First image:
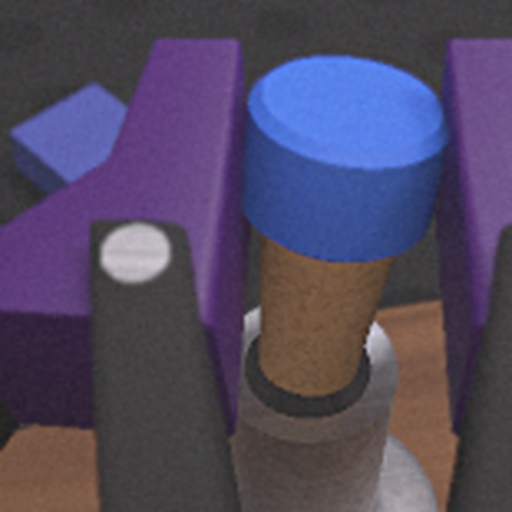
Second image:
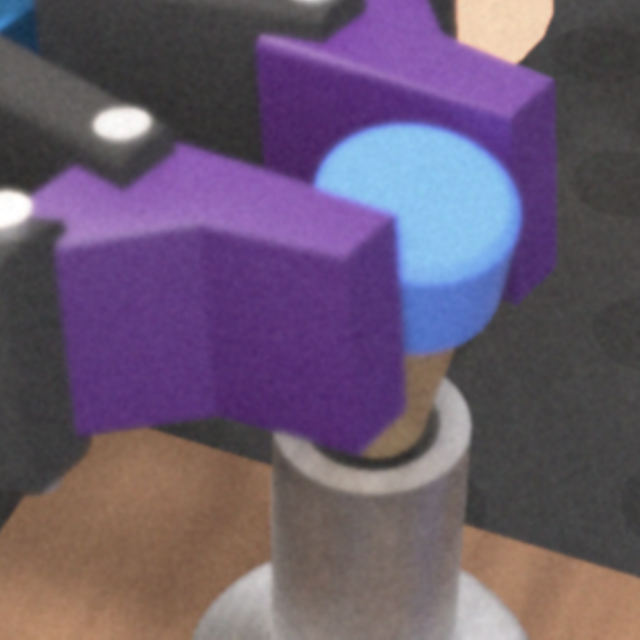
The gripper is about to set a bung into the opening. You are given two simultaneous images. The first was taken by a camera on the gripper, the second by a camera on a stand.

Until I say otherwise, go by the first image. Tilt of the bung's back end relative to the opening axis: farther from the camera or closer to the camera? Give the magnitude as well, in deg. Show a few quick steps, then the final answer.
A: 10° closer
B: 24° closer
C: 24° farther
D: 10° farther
Tip at (308, 360)
30 mm back along its center line: (351, 107)
If it were straight, that would be at (320, 145)
The difference has a component of 44.2 px farther from the camera
At about 8.14 px/mm, that's 44.2 / 8.14 = 5.4 mm
Its back end leans asin(5.4 / 30) = 10° that way, so its tip points closer to the camera
Answer: D

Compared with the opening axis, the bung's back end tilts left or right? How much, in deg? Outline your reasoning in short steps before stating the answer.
Tip at (308, 360)
30 mm back along its center line: (351, 107)
If it were straight, that would be at (320, 145)
The difference has a component of 29.2 px right
At about 12.32 px/mm, that's 29.2 / 12.32 = 2.4 mm
Its back end leans asin(2.4 / 30) = 5° that way, so its tip points left
Answer: Right, 5°
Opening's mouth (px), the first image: (307, 366)
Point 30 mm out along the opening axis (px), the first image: (319, 155)
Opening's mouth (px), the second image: (371, 421)
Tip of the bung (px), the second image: (371, 412)
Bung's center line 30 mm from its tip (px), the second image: (418, 200)
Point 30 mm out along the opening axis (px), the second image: (381, 166)
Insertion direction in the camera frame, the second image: [-0.02, 0.81, 0.58]
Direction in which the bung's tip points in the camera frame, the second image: [-0.12, 0.70, 0.71]
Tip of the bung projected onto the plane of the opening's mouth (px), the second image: (371, 421)
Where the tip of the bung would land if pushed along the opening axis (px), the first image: (307, 366)
